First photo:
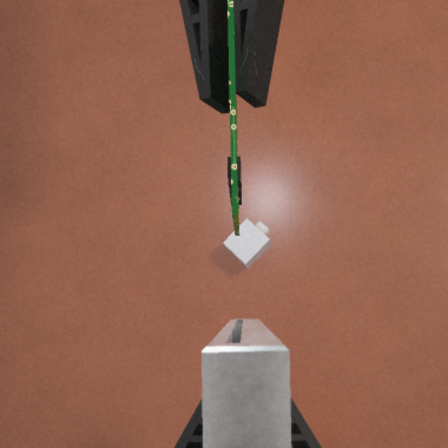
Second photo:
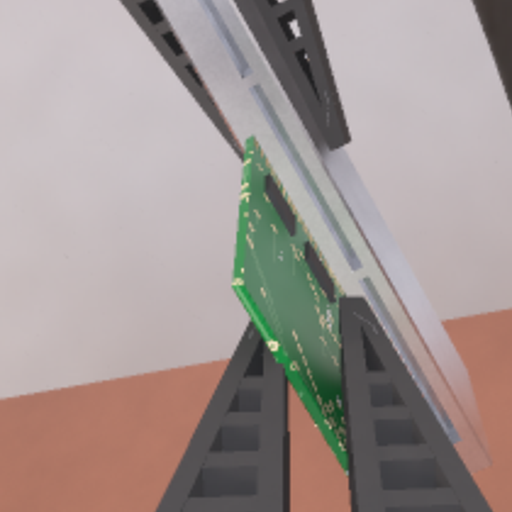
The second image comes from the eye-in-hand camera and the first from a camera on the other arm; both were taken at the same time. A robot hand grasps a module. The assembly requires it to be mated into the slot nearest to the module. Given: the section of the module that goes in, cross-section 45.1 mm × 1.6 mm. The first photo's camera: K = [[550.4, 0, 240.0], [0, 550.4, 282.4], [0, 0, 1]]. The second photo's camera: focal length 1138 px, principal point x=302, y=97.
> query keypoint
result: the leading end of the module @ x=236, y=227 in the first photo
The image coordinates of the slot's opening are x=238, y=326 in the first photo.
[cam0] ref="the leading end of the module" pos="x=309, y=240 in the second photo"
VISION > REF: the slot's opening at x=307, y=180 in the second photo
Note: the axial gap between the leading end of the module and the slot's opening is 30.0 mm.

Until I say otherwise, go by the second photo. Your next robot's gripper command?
It's lined up and straight, so guide it straight in.
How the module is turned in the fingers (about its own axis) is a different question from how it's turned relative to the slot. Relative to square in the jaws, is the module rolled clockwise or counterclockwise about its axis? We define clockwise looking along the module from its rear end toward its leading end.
Counterclockwise
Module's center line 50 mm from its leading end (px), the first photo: x=232, y=64
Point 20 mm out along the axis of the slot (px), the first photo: x=237, y=259
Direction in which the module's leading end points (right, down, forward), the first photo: [0.02, 1.00, -0.04]
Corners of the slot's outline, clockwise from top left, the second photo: x=248, y=88, x=259, y=83, x=363, y=266, x=353, y=271
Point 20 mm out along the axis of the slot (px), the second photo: x=309, y=219
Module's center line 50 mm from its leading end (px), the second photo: x=317, y=390
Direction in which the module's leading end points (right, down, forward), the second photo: [-0.02, -0.30, 0.95]
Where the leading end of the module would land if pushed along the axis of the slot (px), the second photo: x=307, y=179
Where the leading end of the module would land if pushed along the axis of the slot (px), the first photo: x=238, y=326
